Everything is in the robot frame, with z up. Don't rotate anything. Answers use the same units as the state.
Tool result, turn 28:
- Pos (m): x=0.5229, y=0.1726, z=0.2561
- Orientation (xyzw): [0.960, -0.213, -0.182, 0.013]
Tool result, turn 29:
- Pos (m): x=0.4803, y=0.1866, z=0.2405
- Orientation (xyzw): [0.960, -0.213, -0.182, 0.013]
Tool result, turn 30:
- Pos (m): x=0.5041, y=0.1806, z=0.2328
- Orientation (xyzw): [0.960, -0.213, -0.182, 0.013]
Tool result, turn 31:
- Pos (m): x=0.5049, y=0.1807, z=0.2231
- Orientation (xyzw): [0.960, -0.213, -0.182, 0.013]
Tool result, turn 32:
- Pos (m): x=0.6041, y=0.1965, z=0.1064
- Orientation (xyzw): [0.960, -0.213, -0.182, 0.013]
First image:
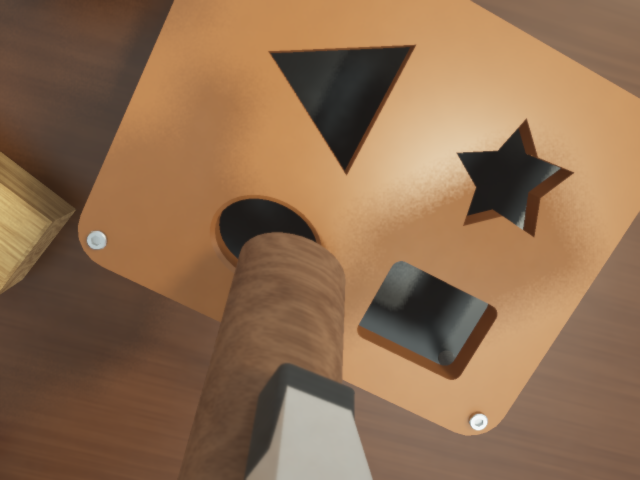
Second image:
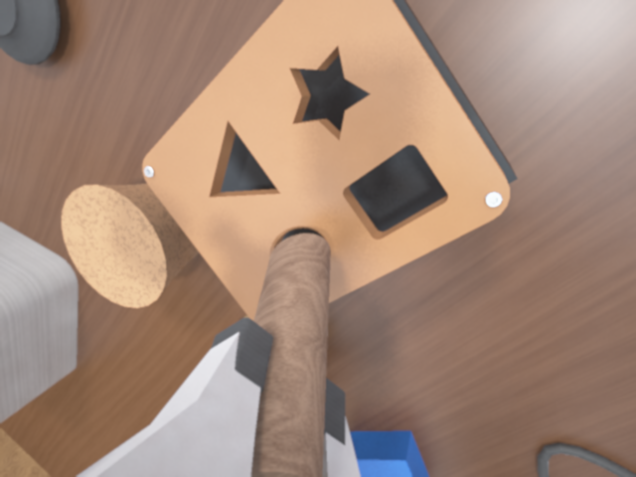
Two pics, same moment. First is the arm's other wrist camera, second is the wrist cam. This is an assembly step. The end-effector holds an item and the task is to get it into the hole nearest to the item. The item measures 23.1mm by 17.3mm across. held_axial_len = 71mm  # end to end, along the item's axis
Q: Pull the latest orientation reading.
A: [0.960, -0.213, -0.182, 0.013]

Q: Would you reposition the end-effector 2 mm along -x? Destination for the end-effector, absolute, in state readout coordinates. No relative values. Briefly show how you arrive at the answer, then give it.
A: Now at x=0.6041, y=0.1965, z=0.1064
Move by x=-0.0020, y=0.0000, z=0.0000
x: 0.6041 - 0.0020 = 0.6021
y: 0.1965 + 0.0000 = 0.1965
z: 0.1064 + 0.0000 = 0.1064
Answer: x=0.6021, y=0.1965, z=0.1064

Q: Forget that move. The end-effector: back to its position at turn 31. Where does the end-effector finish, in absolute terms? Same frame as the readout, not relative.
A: x=0.5049, y=0.1807, z=0.2231
